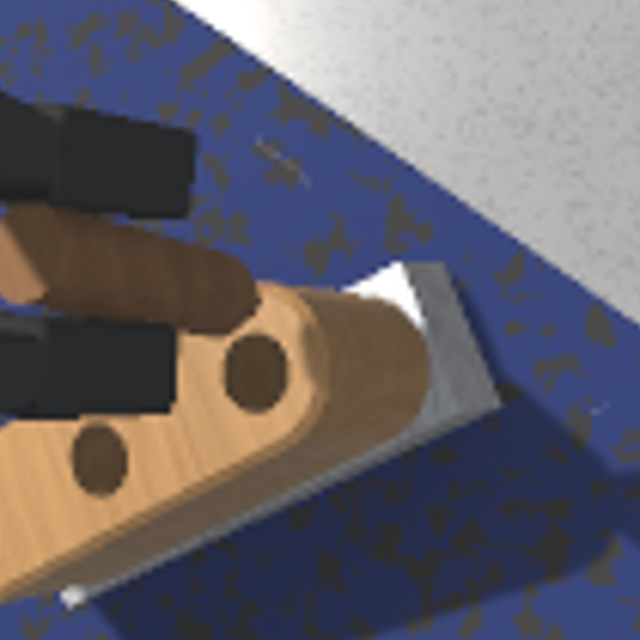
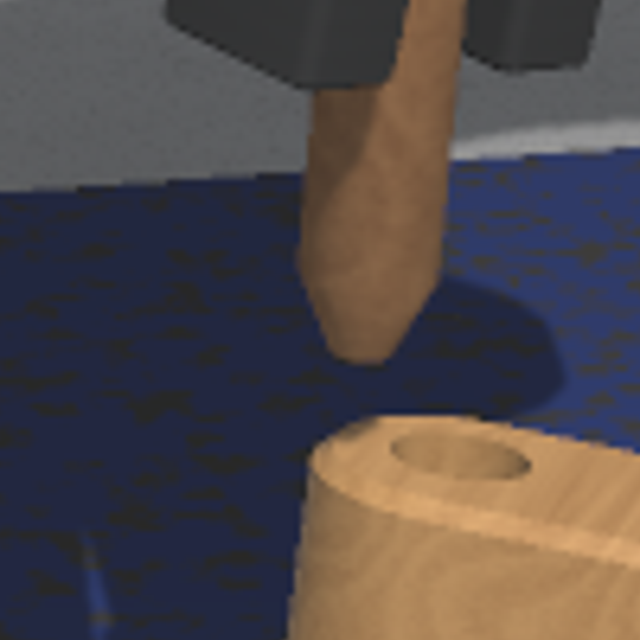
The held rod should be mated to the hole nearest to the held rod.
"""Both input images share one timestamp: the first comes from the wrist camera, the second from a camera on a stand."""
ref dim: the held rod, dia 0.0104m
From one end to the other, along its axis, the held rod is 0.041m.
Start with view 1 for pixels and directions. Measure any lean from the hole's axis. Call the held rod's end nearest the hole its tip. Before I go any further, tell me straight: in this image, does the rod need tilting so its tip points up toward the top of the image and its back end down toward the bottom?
Yes

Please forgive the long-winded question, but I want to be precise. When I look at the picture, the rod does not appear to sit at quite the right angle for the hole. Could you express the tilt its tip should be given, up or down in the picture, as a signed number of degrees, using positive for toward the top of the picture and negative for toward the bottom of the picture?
+4°

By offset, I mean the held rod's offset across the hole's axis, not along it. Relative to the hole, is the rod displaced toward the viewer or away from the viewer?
Toward the viewer

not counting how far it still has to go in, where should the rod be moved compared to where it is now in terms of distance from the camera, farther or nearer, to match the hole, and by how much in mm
farther, 3.5 mm

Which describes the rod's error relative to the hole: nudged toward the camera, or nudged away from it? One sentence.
It's nudged toward the camera.

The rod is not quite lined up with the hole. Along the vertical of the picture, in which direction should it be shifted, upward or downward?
Downward

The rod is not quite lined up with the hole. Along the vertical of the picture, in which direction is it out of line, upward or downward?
Upward
